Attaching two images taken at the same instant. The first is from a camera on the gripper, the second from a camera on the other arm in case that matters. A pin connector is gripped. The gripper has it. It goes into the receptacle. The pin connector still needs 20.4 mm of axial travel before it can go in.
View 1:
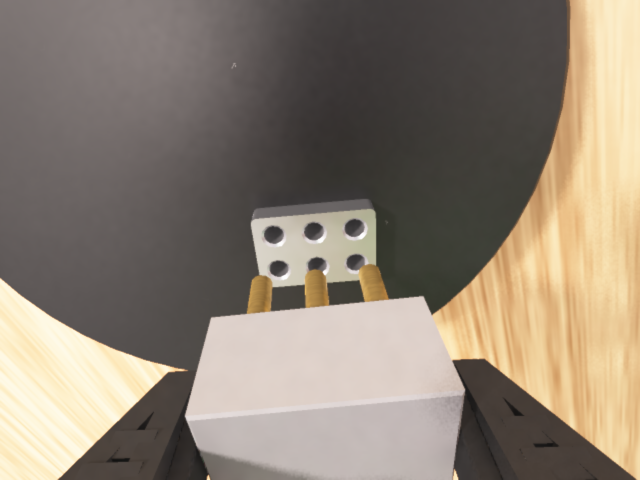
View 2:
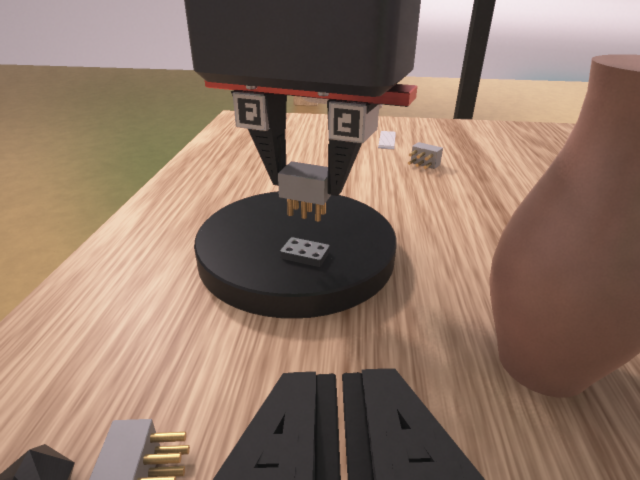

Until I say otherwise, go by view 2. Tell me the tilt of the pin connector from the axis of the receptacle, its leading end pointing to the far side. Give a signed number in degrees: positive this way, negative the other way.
1
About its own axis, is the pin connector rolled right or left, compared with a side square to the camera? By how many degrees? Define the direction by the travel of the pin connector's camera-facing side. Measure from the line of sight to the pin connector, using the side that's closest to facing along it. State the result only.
left, 21°
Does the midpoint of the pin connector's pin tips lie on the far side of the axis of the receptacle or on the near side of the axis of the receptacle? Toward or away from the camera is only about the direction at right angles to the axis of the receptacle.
far side
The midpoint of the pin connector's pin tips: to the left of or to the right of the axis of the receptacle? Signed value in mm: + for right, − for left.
1
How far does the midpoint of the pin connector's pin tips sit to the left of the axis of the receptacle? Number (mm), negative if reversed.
-1
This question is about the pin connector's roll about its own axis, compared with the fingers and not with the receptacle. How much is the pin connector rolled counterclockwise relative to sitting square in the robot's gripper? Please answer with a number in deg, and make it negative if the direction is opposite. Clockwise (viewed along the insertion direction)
3
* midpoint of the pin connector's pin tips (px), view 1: (317, 299)
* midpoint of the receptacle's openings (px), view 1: (315, 250)
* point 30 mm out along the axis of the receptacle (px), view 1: (322, 360)
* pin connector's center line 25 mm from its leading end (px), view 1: (330, 454)
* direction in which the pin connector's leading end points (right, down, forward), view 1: [-0.03, -0.50, 0.87]
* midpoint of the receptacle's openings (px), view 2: (305, 248)
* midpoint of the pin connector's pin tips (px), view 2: (306, 213)
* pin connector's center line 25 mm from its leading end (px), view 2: (306, 171)
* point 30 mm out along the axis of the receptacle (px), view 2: (304, 200)
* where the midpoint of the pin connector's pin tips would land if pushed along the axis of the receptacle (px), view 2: (306, 245)
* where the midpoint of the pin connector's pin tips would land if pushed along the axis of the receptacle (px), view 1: (314, 236)
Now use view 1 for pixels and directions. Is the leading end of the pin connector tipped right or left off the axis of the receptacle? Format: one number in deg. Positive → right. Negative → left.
-1
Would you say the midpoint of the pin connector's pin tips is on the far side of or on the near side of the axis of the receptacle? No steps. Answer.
near side
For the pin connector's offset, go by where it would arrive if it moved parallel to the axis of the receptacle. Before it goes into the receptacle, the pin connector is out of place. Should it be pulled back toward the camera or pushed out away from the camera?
Pushed out
